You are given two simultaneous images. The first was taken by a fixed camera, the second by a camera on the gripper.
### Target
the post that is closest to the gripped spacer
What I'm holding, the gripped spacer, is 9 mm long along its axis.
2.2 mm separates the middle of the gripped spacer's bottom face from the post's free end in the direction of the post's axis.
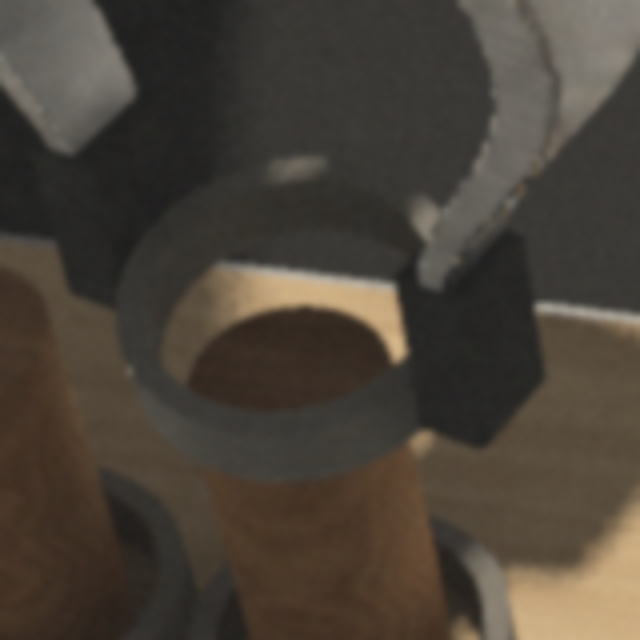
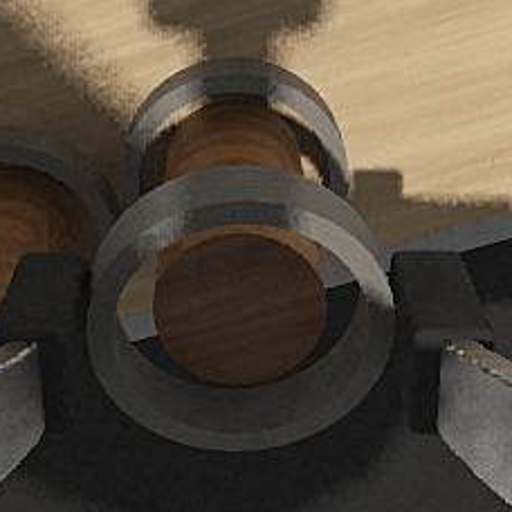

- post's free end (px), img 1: (290, 380)
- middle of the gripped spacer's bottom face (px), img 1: (304, 343)
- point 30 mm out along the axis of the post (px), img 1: (245, 195)
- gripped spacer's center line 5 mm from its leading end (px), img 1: (296, 317)
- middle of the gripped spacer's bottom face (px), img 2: (237, 293)
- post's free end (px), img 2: (239, 311)
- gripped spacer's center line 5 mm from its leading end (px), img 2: (239, 314)
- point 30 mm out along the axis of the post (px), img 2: (245, 440)
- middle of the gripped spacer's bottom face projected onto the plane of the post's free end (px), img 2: (237, 285)
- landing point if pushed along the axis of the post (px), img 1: (307, 356)
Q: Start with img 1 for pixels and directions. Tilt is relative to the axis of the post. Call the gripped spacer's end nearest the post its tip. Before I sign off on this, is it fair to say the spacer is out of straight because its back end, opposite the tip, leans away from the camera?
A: No
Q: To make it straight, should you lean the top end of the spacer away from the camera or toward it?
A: away
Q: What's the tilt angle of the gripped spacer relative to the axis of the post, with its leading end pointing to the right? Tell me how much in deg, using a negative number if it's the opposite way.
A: 2.6
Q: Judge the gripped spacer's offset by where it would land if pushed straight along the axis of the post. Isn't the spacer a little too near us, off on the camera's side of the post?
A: No
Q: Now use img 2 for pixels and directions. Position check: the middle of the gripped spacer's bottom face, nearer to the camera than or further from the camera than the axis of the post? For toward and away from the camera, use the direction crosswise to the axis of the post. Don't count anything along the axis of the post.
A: nearer
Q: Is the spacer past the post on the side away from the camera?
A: No
